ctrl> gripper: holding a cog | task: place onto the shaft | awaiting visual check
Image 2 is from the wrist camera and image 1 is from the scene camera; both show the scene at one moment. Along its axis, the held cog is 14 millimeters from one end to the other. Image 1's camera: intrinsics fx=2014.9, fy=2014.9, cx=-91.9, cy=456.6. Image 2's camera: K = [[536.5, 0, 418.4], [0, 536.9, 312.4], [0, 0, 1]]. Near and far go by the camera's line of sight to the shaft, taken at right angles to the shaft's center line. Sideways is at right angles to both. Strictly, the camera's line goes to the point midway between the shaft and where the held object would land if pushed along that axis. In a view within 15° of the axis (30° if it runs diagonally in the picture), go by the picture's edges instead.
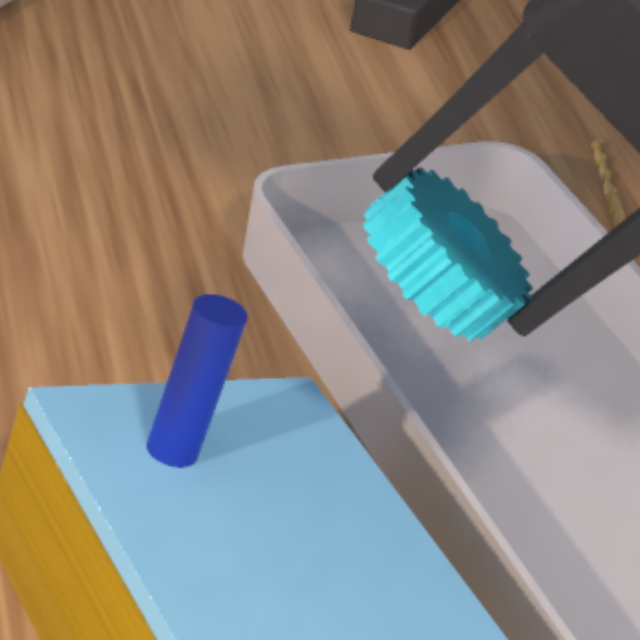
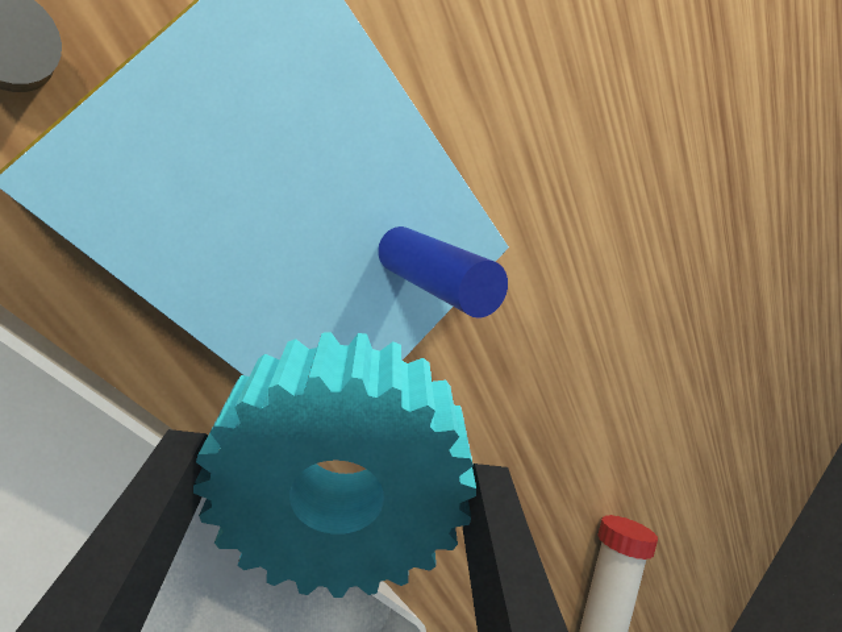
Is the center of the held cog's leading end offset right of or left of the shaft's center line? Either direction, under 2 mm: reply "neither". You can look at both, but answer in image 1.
Right
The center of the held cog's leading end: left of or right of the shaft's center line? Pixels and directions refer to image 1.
Right
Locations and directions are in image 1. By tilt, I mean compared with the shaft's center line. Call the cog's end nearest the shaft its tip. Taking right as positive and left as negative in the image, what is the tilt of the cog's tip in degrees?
-26°
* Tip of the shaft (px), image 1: [220, 310]
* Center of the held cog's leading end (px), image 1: [426, 271]
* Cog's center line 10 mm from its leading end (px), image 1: [458, 244]
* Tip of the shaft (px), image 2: [483, 289]
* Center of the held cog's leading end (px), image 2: [345, 441]
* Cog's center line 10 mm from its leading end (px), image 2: [339, 481]
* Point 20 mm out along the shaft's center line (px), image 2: [543, 317]
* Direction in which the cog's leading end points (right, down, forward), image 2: [-0.04, -0.39, 0.92]
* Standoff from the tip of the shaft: 20.1 mm
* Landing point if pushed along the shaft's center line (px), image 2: [308, 390]
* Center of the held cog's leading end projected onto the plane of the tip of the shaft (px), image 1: [397, 341]
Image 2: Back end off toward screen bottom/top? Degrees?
Toward screen bottom, 20°
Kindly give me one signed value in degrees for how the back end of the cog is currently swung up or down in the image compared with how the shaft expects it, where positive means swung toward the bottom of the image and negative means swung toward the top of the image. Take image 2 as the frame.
+20°
